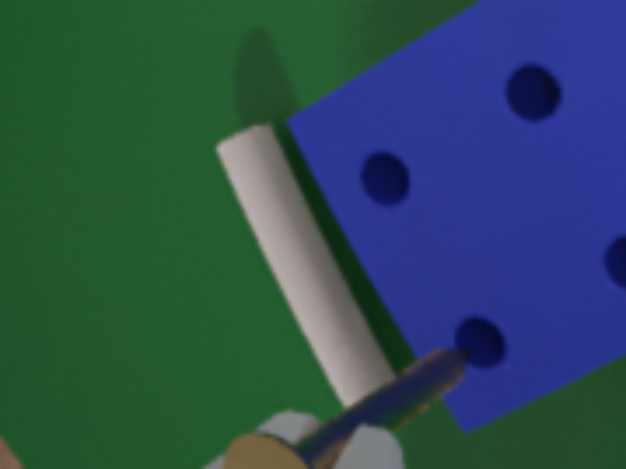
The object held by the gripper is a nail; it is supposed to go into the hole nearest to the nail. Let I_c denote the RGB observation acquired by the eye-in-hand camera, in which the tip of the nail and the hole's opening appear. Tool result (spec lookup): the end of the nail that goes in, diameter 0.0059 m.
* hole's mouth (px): (478, 344)
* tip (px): (469, 350)
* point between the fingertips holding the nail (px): (341, 429)
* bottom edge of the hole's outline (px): (479, 370)
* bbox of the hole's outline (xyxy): [452, 318, 503, 370]
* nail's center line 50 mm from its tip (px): (305, 466)
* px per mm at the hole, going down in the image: 6.1
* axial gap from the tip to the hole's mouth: 3.1 mm
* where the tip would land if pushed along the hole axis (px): (476, 344)

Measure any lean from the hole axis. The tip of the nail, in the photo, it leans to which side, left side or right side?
right

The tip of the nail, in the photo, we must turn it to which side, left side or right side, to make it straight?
left
